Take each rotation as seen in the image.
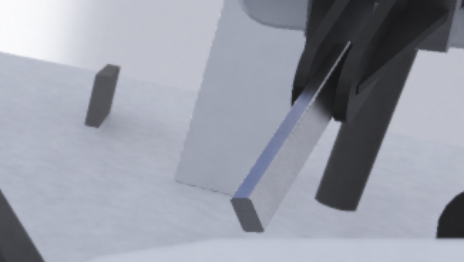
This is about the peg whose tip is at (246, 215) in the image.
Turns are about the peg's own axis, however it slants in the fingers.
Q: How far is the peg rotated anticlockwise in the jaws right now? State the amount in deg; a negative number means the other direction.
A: +21
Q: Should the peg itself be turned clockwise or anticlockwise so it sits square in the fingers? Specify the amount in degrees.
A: 21 degrees clockwise
